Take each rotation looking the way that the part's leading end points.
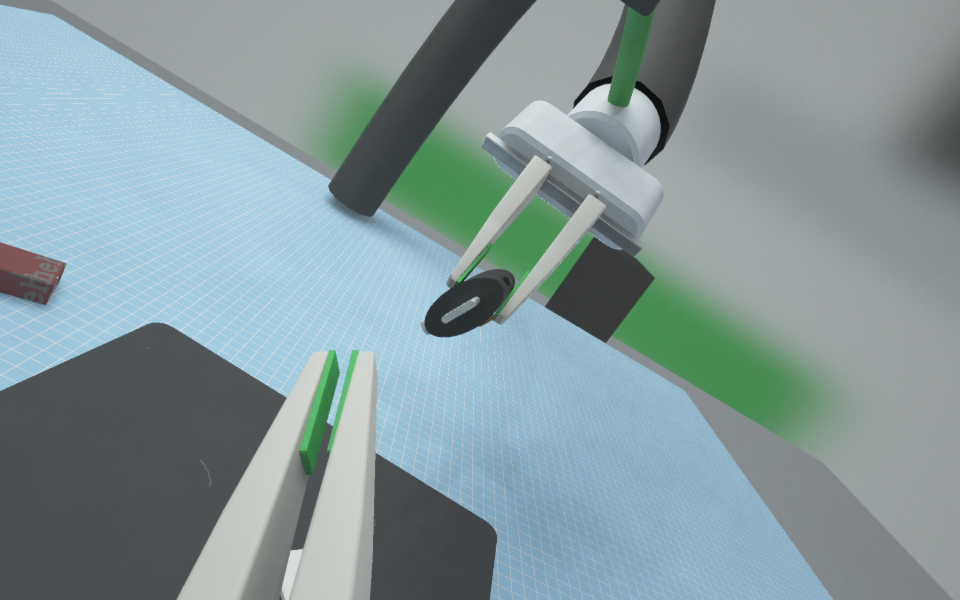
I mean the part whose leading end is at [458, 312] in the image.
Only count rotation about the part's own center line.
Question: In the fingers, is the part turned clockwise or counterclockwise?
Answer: counterclockwise

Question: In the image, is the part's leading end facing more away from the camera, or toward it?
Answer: toward

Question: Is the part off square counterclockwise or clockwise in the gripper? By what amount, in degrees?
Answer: counterclockwise, 23°
